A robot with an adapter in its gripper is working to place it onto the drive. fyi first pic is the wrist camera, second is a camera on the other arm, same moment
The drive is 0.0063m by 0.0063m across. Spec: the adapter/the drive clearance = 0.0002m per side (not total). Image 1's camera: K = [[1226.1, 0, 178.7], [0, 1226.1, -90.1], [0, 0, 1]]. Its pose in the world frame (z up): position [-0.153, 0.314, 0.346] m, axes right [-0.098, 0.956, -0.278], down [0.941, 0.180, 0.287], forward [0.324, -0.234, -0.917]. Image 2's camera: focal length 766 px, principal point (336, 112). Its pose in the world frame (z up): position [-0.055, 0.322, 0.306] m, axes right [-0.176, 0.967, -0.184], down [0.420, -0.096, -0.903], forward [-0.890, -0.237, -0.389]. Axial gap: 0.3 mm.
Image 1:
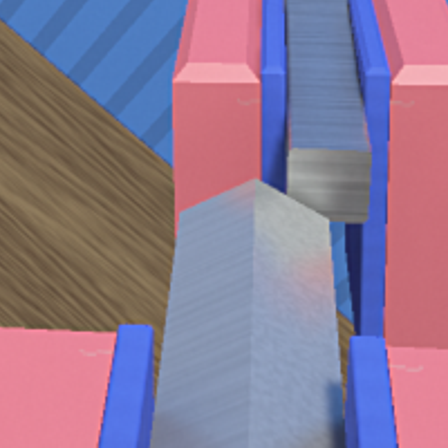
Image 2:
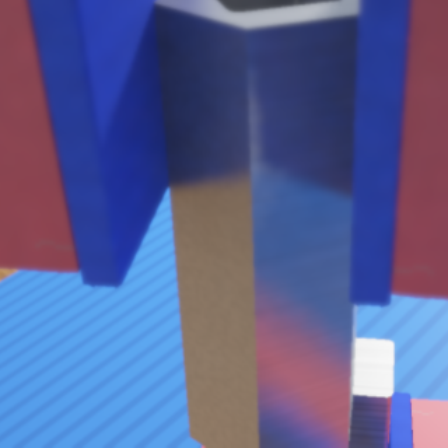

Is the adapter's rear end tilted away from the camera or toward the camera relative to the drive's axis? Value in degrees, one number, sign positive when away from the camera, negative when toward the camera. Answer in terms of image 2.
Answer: 0
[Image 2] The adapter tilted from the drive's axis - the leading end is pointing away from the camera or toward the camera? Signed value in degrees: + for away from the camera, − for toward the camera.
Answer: 0
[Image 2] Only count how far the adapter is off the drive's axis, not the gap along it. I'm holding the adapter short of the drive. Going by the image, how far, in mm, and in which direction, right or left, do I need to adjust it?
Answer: 6 mm, right
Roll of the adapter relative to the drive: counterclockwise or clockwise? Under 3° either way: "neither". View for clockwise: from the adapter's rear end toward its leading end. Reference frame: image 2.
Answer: Counterclockwise
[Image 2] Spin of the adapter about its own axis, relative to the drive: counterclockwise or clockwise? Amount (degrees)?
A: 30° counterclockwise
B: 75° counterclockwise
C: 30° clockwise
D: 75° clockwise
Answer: A
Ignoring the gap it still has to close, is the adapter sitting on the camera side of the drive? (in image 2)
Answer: Yes
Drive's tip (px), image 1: (328, 185)
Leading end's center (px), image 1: (252, 250)
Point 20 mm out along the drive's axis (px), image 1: (342, 357)
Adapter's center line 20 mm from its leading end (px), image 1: (248, 433)
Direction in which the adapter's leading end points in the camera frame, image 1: [0.07, -0.32, 0.95]
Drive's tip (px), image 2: (354, 364)
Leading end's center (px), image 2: (275, 411)
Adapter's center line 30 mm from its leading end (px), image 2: (269, 41)
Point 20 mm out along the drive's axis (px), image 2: (363, 153)
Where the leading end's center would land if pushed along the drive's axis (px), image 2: (275, 414)
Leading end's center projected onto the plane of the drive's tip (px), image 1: (252, 247)
